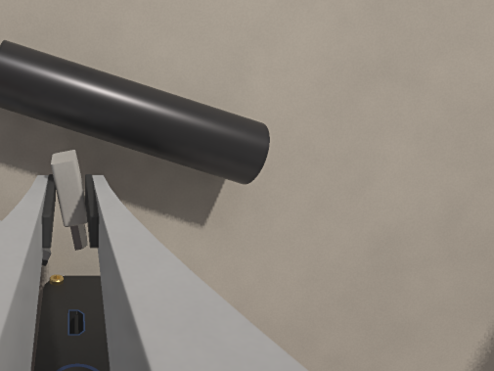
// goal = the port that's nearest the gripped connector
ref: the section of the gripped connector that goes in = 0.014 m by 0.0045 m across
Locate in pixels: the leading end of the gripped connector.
[81, 240]
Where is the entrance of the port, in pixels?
[76, 322]
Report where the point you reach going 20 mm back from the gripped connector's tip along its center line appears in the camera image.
[70, 187]
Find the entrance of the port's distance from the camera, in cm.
18.6 cm
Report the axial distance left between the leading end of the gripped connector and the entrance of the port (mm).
34.0
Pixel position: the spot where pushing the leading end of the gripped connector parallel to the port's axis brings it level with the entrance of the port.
[80, 330]
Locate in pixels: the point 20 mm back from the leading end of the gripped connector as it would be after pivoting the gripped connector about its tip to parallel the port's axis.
[81, 186]
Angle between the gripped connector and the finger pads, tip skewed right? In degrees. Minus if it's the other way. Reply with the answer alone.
11
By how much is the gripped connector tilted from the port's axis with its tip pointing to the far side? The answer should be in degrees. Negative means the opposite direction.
0
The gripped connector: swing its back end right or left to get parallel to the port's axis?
Right
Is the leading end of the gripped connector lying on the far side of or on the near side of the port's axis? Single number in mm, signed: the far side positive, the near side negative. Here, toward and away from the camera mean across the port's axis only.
-4.8
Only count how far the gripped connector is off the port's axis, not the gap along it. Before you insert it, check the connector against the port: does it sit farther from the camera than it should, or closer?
Closer
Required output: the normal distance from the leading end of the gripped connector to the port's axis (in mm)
5.0
